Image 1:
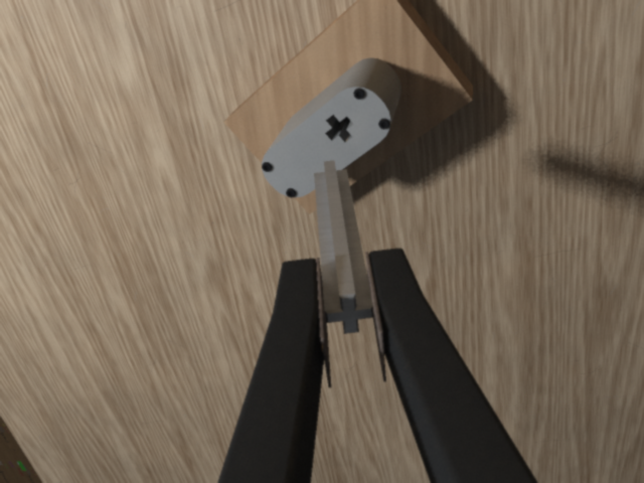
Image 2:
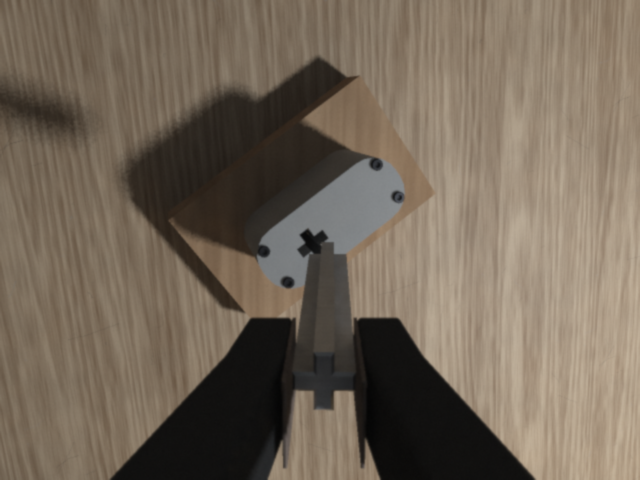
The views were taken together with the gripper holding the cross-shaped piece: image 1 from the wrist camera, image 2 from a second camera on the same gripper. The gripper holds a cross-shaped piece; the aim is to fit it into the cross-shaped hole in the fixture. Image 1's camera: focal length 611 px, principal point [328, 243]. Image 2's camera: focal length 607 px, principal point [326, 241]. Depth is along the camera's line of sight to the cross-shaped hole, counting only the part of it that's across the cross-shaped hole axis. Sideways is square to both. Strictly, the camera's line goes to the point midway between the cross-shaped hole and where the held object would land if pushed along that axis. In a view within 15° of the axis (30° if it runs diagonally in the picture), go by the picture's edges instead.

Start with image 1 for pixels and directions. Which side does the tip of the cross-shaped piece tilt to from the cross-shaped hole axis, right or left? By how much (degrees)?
Left, 12 degrees
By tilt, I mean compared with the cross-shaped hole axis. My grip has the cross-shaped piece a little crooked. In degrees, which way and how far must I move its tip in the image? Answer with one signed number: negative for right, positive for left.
-12°
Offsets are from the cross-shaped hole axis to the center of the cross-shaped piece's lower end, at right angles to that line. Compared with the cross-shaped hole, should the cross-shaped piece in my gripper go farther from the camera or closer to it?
It should go closer to the camera.
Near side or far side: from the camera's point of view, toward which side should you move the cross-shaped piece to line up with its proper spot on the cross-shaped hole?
Near side
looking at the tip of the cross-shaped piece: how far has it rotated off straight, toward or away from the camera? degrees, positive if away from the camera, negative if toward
+8°
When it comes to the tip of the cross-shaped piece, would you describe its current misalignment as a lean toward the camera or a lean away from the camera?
Away
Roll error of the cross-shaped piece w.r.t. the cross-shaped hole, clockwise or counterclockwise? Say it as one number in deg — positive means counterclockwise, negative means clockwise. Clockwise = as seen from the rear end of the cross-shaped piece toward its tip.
-36
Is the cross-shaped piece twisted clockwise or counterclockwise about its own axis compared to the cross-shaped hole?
Clockwise
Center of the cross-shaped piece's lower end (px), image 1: [330, 175]
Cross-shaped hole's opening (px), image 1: [339, 128]
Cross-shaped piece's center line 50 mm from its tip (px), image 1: [339, 239]
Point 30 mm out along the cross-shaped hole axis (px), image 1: [324, 157]
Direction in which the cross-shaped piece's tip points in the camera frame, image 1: [-0.05, -0.50, 0.86]
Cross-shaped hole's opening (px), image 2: [312, 243]
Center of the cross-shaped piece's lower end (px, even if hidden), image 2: [327, 259]
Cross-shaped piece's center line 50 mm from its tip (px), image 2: [326, 311]
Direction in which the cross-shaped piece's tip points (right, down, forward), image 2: [0.01, -0.25, 0.97]
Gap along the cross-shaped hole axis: 38.8 mm
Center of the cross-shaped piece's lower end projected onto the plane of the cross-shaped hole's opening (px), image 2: [303, 235]
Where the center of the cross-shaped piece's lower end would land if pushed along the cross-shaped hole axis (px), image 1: [348, 136]
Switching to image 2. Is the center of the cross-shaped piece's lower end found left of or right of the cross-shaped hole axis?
Left
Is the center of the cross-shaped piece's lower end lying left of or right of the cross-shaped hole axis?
Left
